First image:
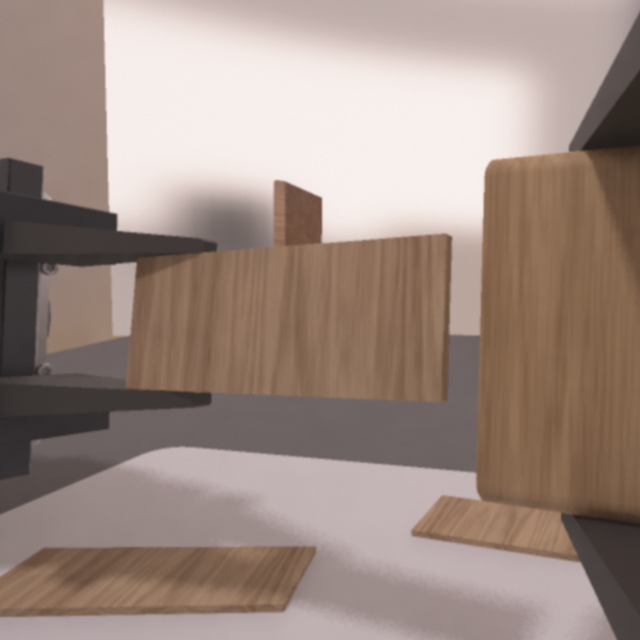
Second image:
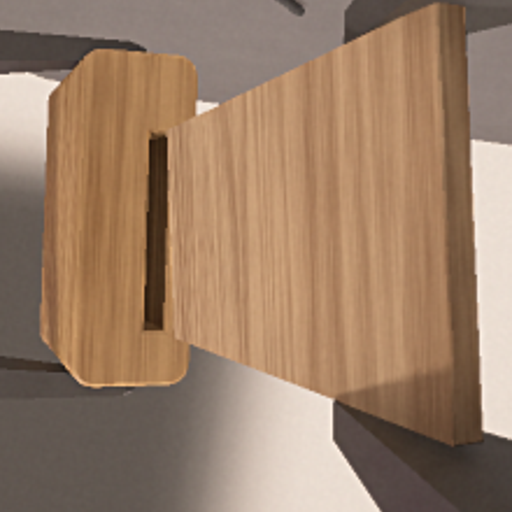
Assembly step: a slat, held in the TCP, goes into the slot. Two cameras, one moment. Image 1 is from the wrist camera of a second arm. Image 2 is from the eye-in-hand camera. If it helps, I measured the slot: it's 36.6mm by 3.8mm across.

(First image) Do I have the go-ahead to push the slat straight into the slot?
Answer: No. Roll the slat 3.6° clockwise, as seen from its rear end. Then guide it straight in.
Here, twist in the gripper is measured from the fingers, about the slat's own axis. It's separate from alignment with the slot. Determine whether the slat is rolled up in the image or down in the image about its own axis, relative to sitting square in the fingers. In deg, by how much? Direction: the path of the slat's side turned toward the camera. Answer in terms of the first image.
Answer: Up, 3.5°
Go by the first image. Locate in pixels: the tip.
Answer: [447, 317]
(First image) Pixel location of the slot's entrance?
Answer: [511, 318]
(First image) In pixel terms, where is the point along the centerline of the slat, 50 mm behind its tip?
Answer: [265, 320]
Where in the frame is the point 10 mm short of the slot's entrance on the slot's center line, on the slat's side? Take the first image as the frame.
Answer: [466, 317]
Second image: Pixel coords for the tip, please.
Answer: [178, 233]
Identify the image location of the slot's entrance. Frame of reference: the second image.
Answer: [157, 231]
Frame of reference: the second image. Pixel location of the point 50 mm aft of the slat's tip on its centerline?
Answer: [272, 229]
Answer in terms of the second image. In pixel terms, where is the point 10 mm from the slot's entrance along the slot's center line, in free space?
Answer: [169, 232]
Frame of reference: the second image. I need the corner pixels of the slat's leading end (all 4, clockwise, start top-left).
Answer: [166, 130], [182, 130], [189, 336], [173, 337]
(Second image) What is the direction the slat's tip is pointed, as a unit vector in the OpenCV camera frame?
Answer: [-0.33, 0.03, 0.94]
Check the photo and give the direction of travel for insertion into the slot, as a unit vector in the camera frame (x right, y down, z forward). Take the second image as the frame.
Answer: [-0.33, 0.00, 0.95]
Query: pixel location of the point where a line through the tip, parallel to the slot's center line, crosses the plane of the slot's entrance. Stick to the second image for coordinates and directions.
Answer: [159, 231]
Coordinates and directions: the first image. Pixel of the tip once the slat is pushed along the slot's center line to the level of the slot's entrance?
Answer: [511, 318]
